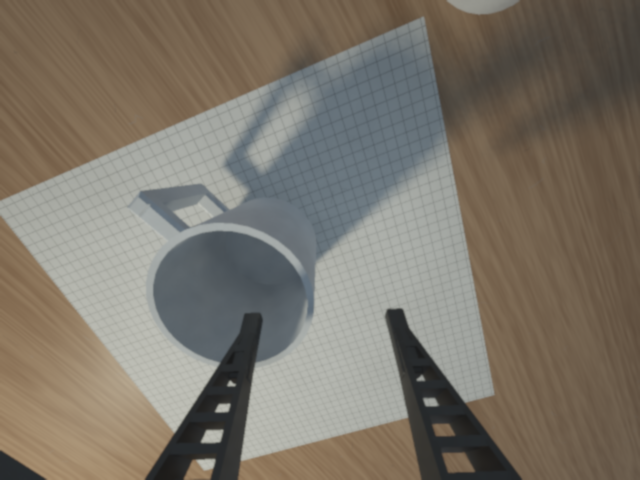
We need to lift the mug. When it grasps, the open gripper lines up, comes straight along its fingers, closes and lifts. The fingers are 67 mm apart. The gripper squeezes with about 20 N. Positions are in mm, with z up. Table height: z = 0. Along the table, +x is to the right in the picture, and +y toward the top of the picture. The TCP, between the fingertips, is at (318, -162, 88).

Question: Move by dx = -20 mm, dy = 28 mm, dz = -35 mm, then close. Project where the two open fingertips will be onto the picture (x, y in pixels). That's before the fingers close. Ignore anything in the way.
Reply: (241, 245) and (343, 242)

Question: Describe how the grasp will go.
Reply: It's held firmly, and lifts cleanly.
